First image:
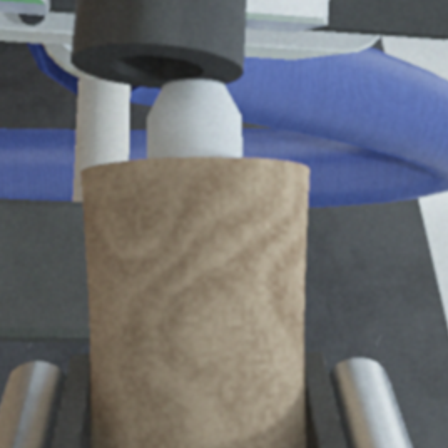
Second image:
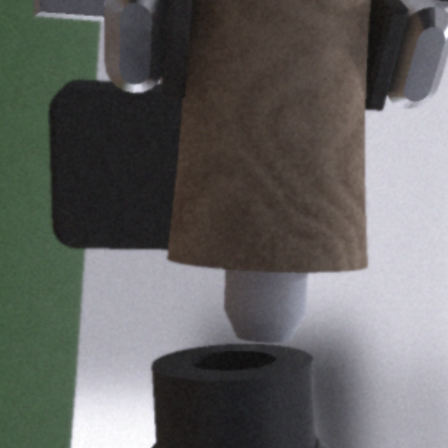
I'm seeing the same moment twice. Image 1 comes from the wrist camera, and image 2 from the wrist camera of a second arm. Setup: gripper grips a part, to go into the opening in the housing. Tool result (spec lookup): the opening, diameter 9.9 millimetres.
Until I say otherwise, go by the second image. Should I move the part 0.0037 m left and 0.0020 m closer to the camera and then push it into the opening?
Not yet. Tilt the part's back end 4° left, pivoting on its tip. Then make that move, and slide it straight in.
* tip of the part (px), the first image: (193, 87)
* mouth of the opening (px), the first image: (157, 68)
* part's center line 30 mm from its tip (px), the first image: (197, 397)
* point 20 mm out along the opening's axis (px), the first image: (142, 263)
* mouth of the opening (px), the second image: (232, 360)
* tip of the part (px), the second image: (263, 337)
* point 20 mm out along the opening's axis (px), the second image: (225, 181)
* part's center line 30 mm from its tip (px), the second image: (274, 69)
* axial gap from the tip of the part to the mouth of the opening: 0.0021 m
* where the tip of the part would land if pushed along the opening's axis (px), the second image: (264, 355)
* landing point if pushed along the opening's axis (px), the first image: (194, 67)
